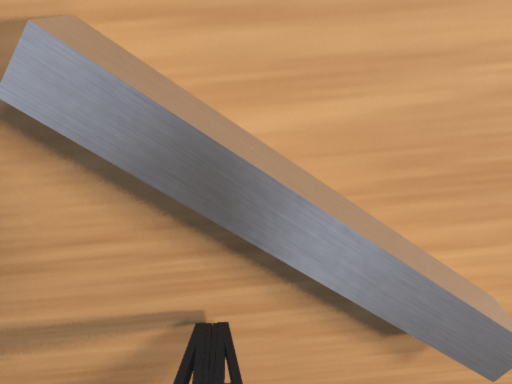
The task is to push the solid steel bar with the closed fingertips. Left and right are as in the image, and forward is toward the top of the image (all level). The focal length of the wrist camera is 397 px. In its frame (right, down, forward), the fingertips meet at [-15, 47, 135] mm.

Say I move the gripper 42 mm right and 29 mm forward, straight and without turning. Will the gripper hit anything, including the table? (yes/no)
yes
